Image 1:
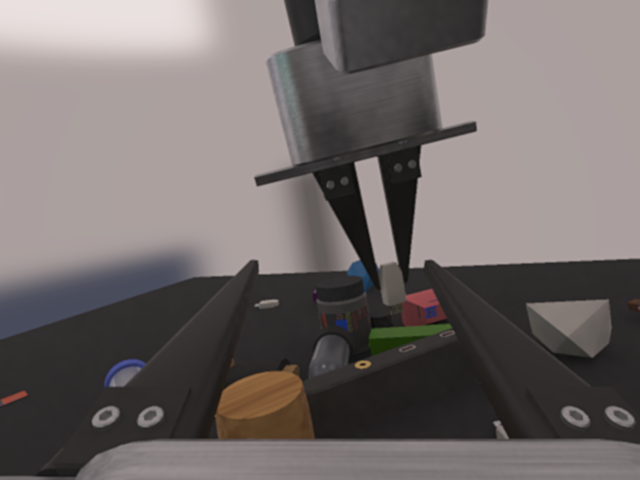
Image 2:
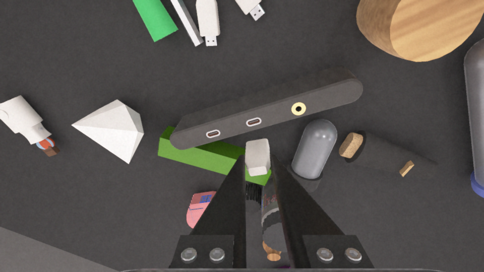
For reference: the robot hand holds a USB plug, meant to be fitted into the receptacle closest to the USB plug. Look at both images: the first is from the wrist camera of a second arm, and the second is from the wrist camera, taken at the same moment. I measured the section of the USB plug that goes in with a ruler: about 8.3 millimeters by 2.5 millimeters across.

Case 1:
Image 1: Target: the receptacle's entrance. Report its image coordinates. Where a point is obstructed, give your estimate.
(407, 348)
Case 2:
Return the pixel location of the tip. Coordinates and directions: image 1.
(396, 313)
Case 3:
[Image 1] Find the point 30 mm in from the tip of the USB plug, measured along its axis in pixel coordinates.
(388, 266)
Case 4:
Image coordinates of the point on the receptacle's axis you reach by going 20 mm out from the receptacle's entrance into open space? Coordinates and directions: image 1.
(403, 318)
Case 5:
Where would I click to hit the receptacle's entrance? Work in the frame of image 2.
(253, 122)
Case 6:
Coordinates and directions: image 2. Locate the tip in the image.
(257, 138)
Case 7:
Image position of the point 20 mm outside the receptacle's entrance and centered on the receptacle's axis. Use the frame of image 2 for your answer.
(252, 136)
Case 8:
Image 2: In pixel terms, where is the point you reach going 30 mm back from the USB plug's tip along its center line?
(257, 169)
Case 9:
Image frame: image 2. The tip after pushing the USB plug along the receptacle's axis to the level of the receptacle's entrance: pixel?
(258, 120)
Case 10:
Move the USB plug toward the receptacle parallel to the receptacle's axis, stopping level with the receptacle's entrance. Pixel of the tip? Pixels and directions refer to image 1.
(402, 350)
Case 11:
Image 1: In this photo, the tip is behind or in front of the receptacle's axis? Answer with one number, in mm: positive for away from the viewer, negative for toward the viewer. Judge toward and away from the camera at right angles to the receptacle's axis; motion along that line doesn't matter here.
-2.1
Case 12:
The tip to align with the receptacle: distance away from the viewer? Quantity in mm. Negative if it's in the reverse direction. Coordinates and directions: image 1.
2.1
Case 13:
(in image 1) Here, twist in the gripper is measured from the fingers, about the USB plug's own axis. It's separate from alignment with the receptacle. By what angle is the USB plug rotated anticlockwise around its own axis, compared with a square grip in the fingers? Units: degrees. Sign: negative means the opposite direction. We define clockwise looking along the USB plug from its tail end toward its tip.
13
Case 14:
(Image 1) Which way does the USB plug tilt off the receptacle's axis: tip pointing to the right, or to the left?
right
